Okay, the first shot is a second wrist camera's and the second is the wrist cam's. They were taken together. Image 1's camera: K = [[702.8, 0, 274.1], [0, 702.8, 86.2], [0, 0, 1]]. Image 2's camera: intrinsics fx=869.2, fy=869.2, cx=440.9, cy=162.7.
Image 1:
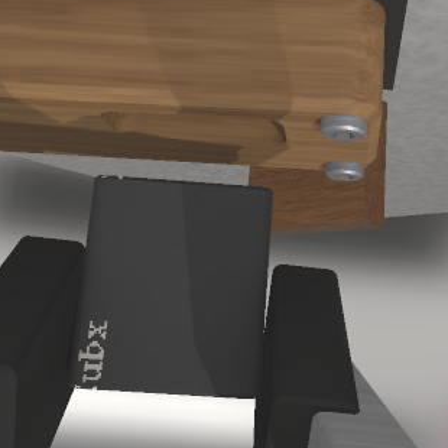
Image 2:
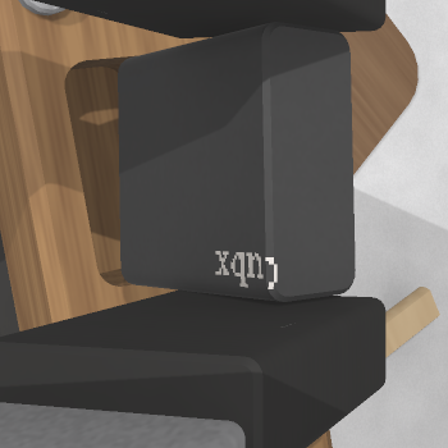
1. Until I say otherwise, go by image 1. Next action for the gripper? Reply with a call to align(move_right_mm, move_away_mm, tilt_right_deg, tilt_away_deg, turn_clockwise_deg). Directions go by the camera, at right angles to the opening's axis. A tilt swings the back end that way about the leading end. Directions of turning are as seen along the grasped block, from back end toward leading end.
align(0.2, 0.1, -2, -6, -10)
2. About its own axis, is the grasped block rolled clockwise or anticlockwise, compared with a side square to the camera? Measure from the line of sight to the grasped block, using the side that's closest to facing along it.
anticlockwise
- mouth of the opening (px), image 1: (195, 128)
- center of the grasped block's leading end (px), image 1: (186, 184)
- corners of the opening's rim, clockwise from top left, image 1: (93, 110), (281, 119), (288, 145), (119, 135)
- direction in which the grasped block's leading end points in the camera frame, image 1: [0.07, -0.97, 0.24]
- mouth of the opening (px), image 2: (133, 169)
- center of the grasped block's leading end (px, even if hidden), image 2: (160, 170)
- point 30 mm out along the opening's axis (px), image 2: (243, 166)
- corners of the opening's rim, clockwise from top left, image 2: (60, 62), (162, 53), (199, 266), (101, 292)
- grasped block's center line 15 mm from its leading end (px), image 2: (231, 166)
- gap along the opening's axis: 9 mm
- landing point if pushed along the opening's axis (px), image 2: (132, 171)
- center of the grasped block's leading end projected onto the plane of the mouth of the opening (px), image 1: (193, 128)
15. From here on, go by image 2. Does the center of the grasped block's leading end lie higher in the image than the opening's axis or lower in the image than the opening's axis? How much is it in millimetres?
0 mm
